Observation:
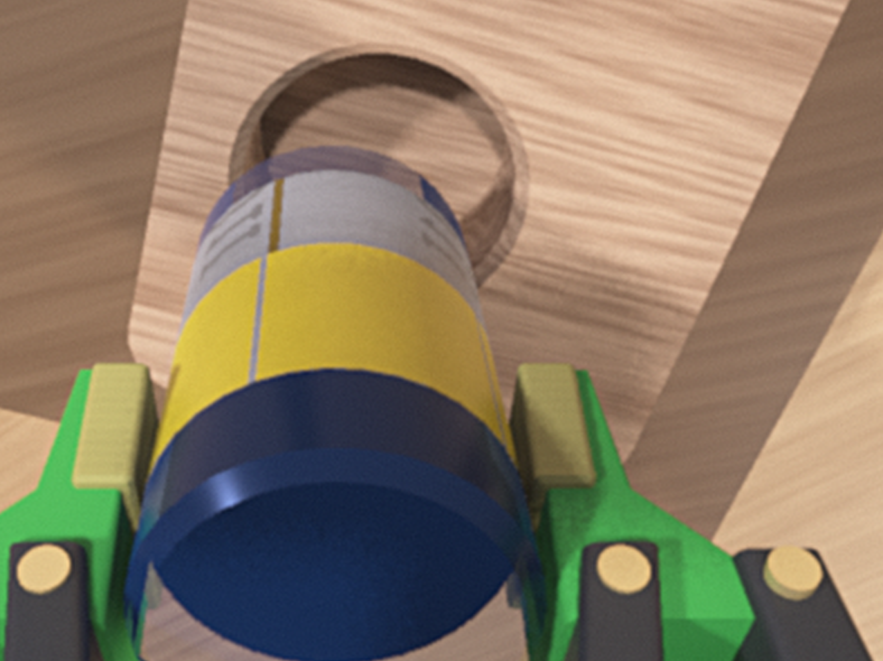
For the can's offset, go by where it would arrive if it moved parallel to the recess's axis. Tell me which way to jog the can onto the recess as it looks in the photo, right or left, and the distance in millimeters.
Right, 5.4 millimeters

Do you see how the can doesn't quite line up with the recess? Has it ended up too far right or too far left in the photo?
It's ended up too far left.

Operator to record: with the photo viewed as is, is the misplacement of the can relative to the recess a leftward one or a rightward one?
Leftward

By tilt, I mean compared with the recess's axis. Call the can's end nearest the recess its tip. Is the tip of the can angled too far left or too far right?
Too far left

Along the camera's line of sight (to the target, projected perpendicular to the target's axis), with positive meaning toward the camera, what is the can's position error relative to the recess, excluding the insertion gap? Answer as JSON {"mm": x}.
{"mm": -8.5}
